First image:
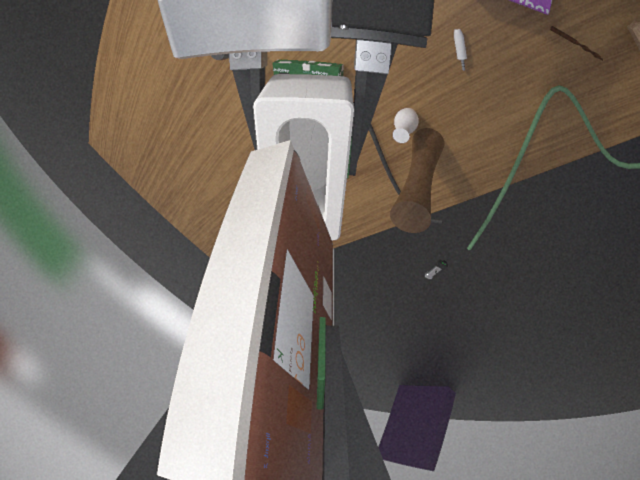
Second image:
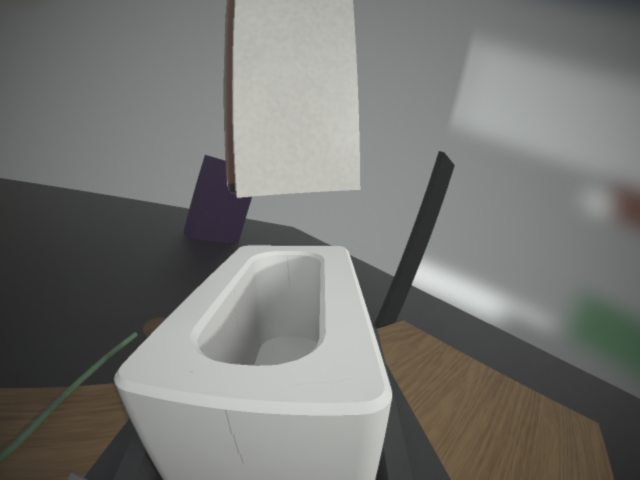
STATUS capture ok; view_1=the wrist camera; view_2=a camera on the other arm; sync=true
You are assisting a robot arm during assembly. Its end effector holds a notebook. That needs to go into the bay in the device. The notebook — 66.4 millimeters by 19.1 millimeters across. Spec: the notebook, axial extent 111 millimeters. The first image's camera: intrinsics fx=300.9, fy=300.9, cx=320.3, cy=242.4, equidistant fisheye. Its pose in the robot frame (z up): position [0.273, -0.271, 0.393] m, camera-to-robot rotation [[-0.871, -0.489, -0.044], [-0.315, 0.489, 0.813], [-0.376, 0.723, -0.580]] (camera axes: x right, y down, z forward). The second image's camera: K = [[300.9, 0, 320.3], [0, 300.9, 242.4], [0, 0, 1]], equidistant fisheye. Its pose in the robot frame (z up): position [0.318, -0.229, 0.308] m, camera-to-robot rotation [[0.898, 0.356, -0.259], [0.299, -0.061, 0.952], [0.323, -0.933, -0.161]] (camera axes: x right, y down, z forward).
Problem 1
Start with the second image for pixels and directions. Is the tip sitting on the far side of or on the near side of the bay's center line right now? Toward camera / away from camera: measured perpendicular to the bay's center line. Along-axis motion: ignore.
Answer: Near side

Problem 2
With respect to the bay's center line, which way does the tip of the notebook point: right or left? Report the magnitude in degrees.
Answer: 1.9 degrees right

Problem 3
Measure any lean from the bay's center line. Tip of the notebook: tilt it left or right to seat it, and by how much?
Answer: Left by 1.9°

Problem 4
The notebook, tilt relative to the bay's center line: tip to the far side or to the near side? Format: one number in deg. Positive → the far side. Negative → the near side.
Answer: +1.3

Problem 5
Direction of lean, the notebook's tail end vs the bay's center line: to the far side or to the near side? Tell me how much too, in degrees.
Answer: 1.3 degrees to the near side

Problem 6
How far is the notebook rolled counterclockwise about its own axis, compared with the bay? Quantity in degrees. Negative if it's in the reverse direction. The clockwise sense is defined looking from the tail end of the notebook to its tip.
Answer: +18.5

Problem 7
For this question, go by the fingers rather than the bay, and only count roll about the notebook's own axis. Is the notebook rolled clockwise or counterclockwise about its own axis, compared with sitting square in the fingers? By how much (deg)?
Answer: 17.6 degrees counterclockwise

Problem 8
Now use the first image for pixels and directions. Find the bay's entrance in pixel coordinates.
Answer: [303, 181]

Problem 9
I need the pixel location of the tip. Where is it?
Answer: [297, 207]

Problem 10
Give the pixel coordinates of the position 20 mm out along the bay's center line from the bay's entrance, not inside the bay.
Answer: [299, 205]

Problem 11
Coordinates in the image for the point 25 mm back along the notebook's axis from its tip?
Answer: [292, 248]

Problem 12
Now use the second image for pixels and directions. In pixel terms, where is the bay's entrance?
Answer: [275, 284]

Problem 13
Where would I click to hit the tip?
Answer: [266, 182]

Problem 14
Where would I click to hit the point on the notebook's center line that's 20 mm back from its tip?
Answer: [264, 100]

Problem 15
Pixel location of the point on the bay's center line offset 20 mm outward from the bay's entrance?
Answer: [272, 212]

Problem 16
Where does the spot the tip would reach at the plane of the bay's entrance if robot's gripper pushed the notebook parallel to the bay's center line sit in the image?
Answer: [271, 293]

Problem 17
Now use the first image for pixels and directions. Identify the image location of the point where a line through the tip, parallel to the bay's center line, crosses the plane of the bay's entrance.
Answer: [303, 172]
